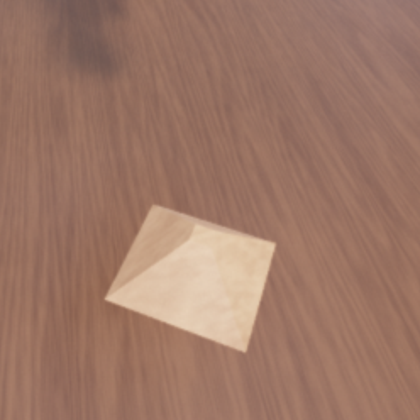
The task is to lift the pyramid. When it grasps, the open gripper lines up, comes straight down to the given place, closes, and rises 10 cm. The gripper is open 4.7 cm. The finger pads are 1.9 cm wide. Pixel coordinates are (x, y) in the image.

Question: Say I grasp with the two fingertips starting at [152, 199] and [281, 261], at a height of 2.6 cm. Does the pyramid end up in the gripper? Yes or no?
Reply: No
